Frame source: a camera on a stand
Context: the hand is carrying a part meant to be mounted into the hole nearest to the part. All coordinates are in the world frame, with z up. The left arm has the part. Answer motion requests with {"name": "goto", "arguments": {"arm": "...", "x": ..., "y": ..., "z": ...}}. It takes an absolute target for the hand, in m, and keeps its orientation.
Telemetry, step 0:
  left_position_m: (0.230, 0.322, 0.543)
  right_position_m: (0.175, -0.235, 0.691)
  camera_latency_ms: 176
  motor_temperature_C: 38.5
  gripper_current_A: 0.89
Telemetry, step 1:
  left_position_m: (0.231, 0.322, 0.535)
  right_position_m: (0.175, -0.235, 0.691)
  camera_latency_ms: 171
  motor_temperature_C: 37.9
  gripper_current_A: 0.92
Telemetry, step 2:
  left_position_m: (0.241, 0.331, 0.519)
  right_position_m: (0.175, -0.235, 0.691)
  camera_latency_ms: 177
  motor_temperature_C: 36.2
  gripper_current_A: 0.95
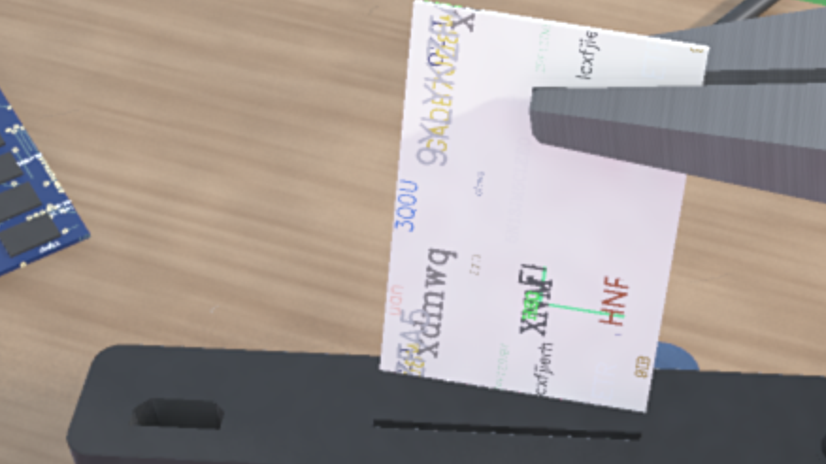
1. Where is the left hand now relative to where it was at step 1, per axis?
(0.010, 0.009, -0.016)

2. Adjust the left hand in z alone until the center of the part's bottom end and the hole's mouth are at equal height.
{"name": "goto", "arguments": {"arm": "left", "x": 0.241, "y": 0.331, "z": 0.511}}
